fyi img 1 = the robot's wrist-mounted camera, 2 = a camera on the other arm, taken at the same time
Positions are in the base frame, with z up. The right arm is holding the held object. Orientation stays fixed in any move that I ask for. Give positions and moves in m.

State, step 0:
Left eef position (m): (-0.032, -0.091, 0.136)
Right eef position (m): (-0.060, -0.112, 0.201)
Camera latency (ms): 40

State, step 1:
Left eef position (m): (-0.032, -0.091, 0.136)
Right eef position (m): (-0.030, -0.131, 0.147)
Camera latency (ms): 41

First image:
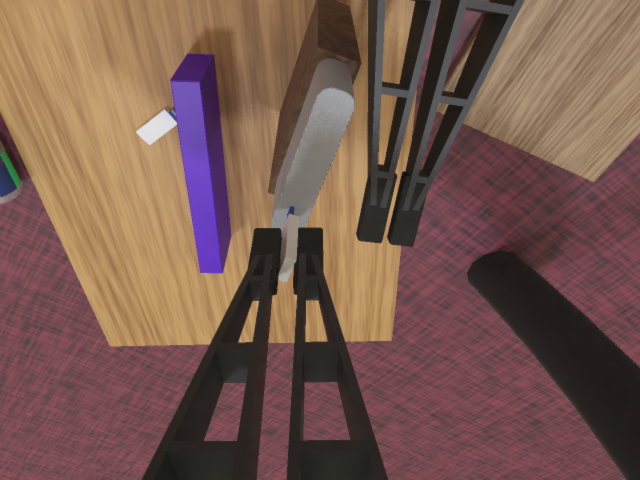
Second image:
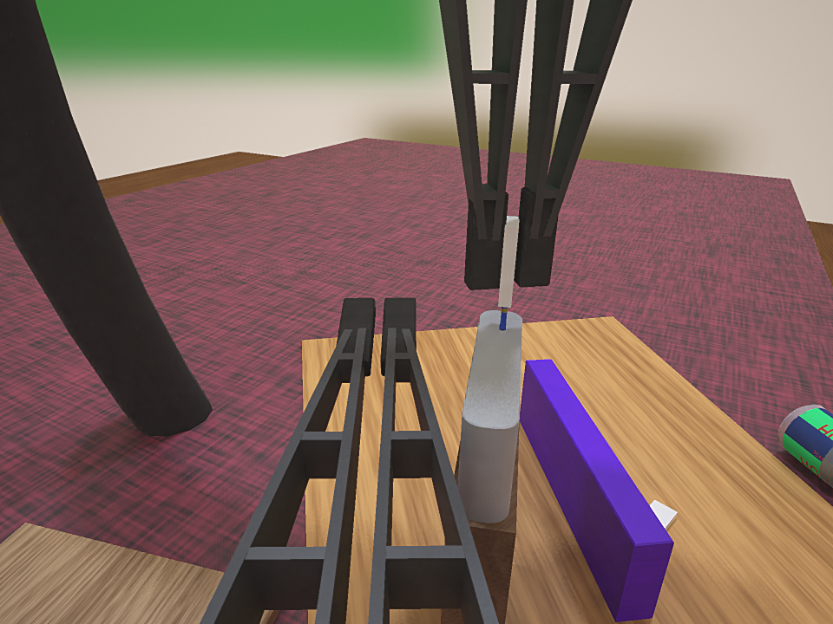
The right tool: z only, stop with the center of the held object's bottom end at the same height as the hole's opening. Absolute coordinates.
(-0.030, -0.131, 0.147)
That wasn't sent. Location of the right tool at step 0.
(-0.060, -0.112, 0.201)
